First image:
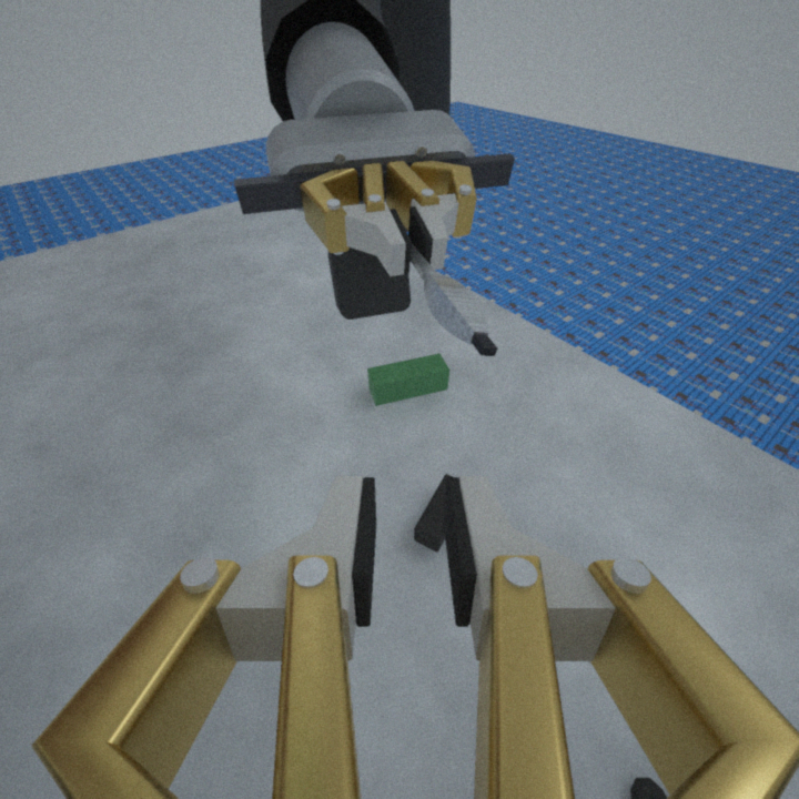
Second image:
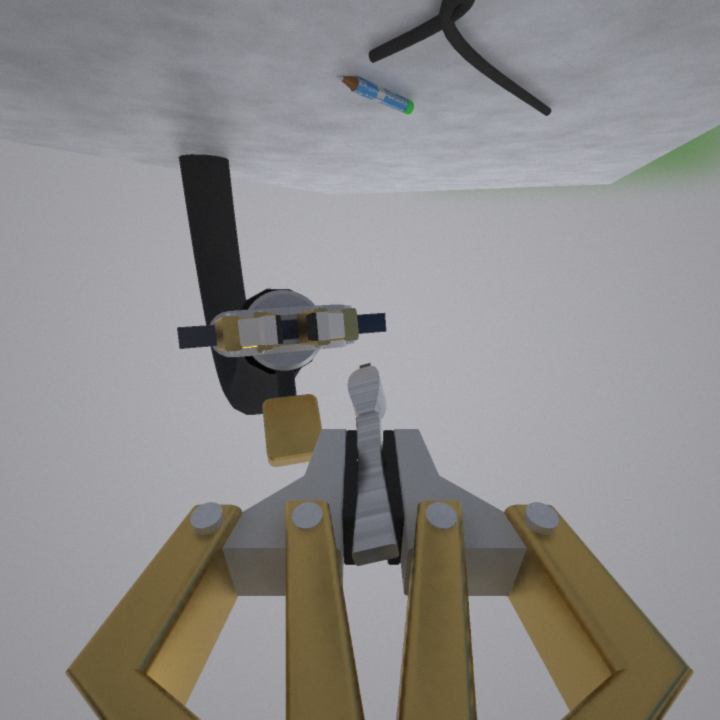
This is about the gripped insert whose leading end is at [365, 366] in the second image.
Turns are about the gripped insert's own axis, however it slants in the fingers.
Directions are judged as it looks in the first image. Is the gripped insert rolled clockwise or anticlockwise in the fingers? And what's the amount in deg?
clockwise, 16°

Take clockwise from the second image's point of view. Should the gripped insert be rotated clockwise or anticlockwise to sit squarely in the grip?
clockwise
